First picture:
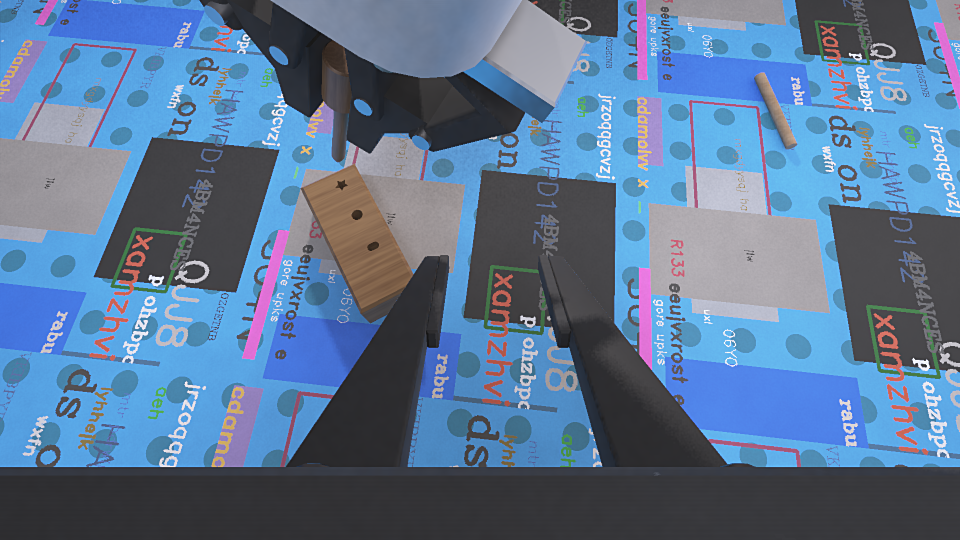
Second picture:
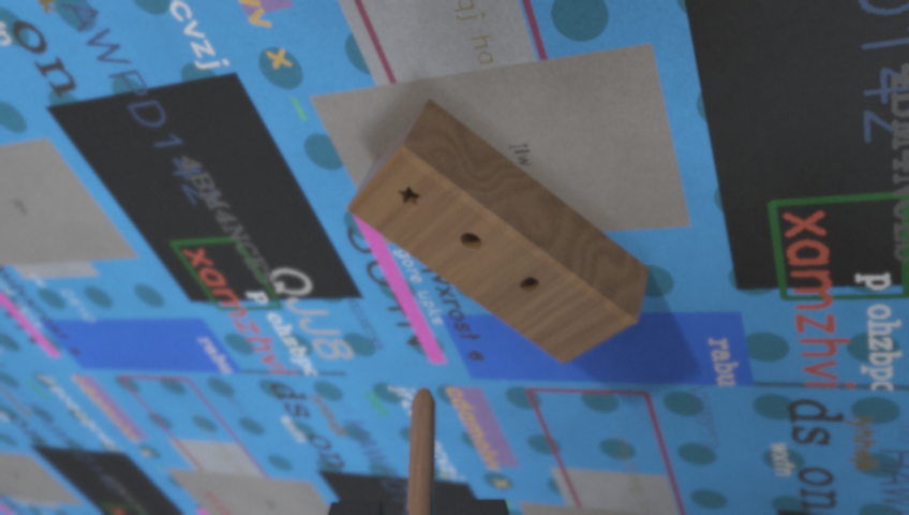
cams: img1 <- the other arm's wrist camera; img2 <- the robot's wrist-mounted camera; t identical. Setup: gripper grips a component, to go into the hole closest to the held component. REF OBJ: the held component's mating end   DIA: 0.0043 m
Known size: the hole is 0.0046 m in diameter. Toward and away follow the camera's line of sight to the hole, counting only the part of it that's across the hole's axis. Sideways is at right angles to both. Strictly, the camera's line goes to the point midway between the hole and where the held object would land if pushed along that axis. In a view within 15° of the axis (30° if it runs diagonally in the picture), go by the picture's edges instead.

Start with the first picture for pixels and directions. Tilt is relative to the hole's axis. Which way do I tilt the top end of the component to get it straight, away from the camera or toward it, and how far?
Away from the camera, 12 degrees

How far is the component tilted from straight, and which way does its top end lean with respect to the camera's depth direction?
12 degrees, top end toward the camera

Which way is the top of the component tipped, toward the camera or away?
toward

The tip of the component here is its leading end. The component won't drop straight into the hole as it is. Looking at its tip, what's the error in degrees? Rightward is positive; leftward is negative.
-15°

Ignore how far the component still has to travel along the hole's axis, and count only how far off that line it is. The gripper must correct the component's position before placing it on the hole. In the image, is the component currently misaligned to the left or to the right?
To the right
